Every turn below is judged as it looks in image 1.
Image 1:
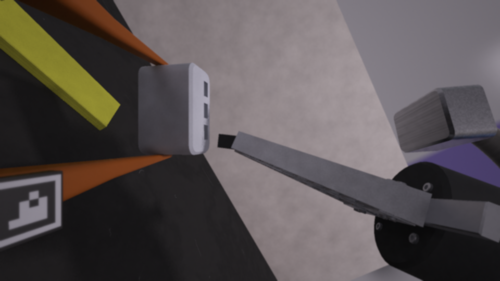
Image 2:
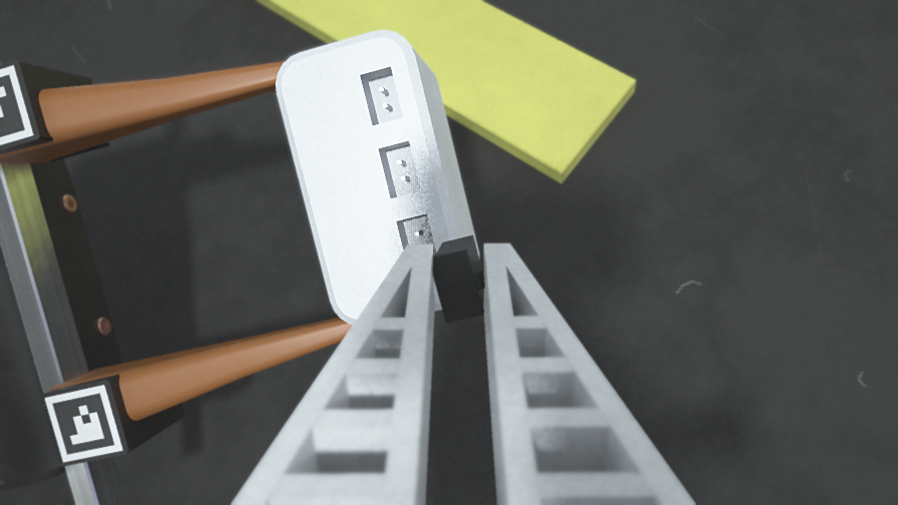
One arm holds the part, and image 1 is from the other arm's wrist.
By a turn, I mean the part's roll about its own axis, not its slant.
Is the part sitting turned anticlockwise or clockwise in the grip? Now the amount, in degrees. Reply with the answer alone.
Anticlockwise, 14.1 deg
